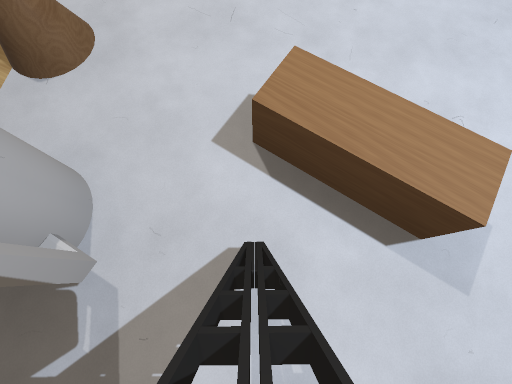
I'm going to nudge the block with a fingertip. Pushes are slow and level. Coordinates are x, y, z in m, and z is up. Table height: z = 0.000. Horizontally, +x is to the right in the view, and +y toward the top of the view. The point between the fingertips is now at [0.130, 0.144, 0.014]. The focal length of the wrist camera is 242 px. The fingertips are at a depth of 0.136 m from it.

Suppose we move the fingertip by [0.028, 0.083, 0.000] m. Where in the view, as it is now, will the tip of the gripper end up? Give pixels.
[296, 122]

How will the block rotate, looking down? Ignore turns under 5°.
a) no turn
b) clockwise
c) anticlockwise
b
